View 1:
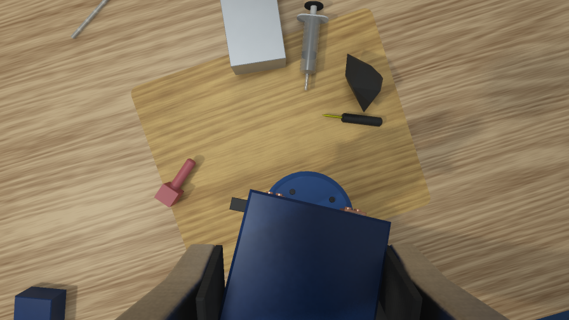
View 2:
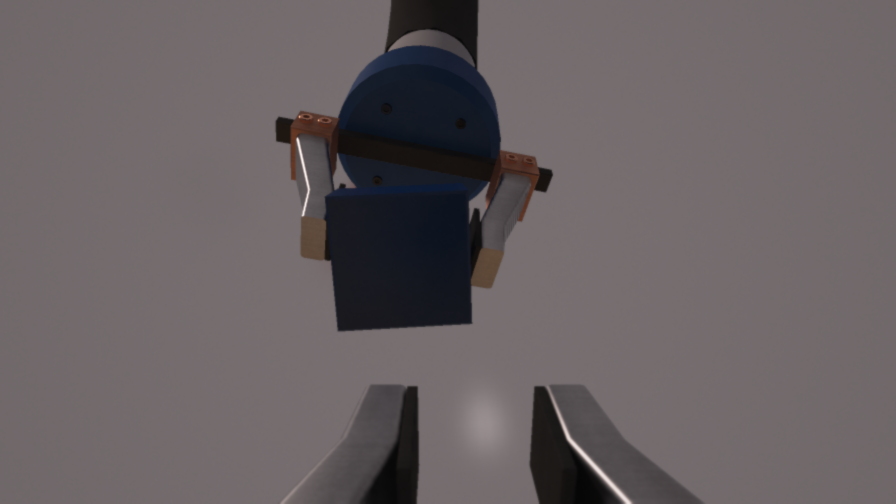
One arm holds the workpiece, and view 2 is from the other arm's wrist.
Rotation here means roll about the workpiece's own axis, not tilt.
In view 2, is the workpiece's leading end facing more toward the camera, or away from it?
toward
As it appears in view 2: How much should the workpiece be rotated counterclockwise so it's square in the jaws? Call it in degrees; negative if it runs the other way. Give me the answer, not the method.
-13
